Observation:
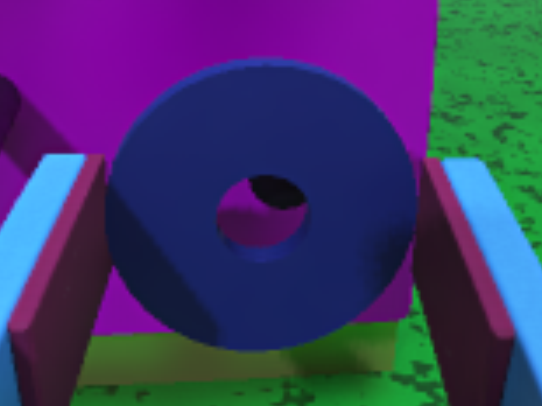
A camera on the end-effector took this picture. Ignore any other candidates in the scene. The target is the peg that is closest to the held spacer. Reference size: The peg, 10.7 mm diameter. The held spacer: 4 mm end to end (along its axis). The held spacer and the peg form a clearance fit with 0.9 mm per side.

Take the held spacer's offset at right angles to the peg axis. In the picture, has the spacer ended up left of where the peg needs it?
Yes
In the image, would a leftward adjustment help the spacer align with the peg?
No
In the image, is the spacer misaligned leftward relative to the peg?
Yes
